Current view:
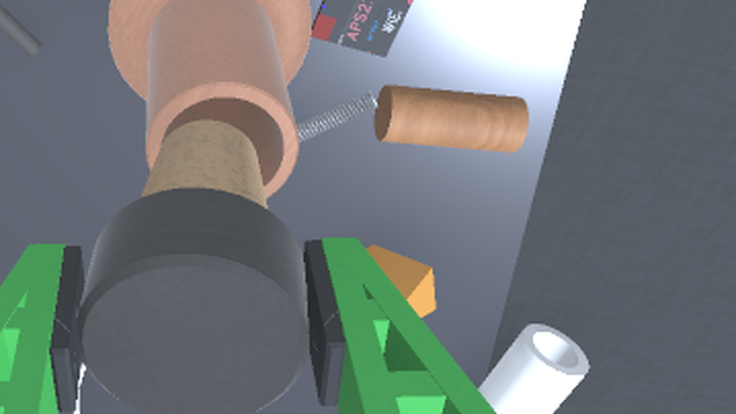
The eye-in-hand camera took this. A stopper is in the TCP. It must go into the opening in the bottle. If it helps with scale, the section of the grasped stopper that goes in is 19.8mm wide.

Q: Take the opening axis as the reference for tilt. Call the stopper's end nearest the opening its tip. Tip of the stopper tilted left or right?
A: Right
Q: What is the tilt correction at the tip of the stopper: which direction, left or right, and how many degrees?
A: Left, 5°
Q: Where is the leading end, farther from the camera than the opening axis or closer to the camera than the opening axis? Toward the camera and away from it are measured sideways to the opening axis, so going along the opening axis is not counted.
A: Closer
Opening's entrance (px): x=222, y=151
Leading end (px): x=207, y=163
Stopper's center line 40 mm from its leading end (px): x=190, y=350
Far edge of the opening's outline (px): x=226, y=201
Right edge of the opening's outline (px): x=284, y=145
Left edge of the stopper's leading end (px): x=158, y=165
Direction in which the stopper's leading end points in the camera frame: [0.07, -0.59, 0.80]
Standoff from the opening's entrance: 9.0 mm
